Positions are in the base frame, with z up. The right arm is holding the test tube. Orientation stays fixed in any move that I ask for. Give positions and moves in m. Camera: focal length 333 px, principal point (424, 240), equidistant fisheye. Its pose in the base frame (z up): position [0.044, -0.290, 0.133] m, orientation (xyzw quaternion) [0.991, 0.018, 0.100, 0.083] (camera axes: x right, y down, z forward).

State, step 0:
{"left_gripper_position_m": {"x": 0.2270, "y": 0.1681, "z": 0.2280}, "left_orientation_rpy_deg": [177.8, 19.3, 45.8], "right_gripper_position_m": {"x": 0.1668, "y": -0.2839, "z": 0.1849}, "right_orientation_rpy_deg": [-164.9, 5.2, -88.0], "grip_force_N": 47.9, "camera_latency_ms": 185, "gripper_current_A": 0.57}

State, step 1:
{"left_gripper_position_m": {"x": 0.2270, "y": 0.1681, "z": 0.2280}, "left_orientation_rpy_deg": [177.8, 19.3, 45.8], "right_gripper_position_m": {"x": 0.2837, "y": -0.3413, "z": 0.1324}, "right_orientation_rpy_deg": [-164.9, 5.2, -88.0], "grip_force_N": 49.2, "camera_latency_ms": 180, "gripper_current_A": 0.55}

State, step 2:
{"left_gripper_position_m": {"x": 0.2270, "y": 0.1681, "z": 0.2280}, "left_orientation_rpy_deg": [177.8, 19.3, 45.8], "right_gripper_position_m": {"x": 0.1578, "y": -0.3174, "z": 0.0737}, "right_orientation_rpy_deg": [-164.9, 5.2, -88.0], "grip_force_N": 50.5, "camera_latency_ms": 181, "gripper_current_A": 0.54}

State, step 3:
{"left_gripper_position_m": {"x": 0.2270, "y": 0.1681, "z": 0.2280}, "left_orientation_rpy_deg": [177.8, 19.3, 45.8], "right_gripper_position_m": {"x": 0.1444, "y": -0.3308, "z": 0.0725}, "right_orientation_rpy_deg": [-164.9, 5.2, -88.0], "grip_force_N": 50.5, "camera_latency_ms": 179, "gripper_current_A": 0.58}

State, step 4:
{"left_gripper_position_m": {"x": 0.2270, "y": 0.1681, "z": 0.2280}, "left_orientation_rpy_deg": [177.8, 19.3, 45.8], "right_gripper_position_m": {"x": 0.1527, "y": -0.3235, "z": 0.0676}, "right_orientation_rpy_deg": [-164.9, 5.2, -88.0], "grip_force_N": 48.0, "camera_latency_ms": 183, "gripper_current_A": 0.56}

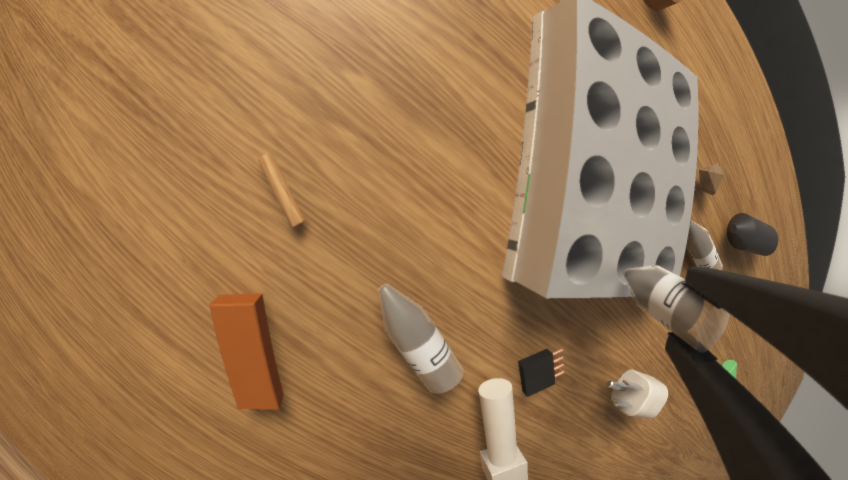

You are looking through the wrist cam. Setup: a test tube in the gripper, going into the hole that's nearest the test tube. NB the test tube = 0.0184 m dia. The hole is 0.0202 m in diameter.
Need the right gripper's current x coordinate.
0.1527

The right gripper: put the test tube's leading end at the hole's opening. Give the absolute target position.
{"x": 0.1567, "y": -0.3194, "z": 0.0658}

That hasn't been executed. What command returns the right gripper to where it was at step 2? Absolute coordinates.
{"x": 0.1578, "y": -0.3174, "z": 0.0737}
